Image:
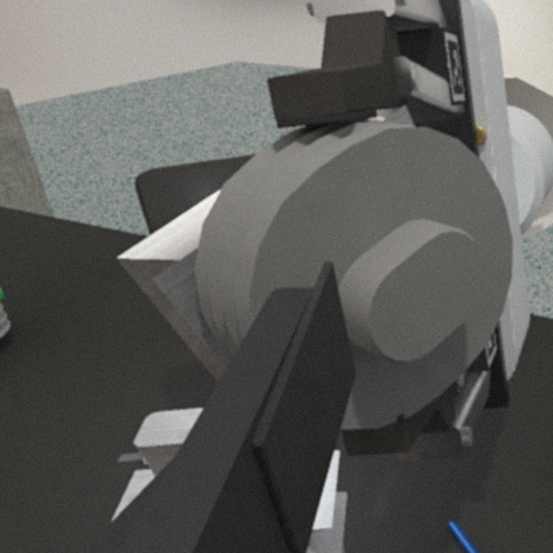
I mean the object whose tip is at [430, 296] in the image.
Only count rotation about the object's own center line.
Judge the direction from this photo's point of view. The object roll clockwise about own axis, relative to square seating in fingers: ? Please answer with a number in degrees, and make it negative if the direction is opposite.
-23

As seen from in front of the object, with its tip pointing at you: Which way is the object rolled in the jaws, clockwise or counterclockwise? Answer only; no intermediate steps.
counterclockwise

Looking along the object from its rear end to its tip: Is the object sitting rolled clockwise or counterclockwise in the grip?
clockwise

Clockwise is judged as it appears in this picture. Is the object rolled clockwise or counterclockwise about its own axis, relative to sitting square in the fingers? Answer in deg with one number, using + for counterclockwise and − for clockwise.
23
